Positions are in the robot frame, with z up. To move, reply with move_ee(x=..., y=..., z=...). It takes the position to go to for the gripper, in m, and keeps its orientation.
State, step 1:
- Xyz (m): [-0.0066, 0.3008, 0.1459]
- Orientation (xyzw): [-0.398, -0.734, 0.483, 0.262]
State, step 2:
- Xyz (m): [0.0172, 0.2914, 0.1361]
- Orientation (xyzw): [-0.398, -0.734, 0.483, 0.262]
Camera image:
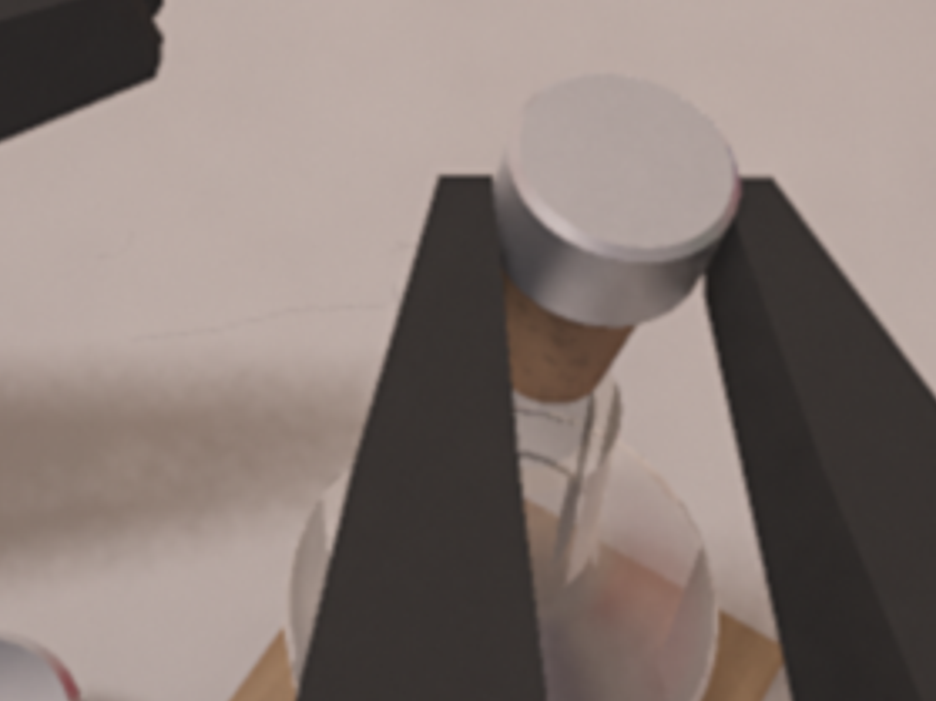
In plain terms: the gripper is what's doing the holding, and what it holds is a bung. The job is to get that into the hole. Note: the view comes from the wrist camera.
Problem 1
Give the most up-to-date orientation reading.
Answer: [-0.398, -0.734, 0.483, 0.262]

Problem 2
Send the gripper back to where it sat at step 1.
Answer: move_ee(x=-0.0066, y=0.3008, z=0.1459)

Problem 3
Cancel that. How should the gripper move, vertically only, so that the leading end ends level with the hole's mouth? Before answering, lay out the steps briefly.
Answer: Now at [0.0172, 0.2914, 0.1361]
Move by [0.0000, 0.0000, -0.0172]
x: 0.0172 + 0.0000 = 0.0172
y: 0.2914 + 0.0000 = 0.2914
z: 0.1361 - 0.0172 = 0.1189
Final answer: move_ee(x=0.0172, y=0.2914, z=0.1189)

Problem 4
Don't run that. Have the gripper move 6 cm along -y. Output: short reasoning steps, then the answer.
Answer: Now at [0.0172, 0.2914, 0.1361]
Move by [0.0000, -0.0600, 0.0000]
x: 0.0172 + 0.0000 = 0.0172
y: 0.2914 - 0.0600 = 0.2314
z: 0.1361 + 0.0000 = 0.1361
Final answer: move_ee(x=0.0172, y=0.2314, z=0.1361)
